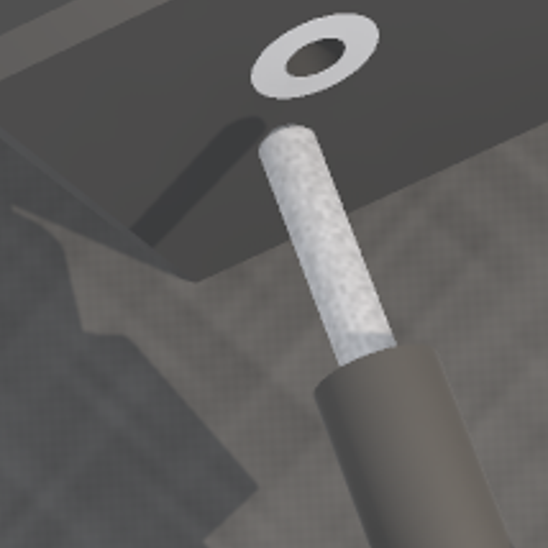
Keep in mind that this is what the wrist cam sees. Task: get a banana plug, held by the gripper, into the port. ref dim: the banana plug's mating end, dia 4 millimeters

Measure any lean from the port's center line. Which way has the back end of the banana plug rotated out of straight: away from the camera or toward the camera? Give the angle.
Toward the camera, 7°

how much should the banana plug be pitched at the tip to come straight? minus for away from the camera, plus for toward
+7°

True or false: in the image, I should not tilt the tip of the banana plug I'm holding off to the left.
False

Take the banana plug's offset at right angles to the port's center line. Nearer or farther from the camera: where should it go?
nearer

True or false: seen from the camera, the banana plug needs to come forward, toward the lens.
True

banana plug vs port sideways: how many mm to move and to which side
4 mm, right

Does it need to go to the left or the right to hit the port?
right

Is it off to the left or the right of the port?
left
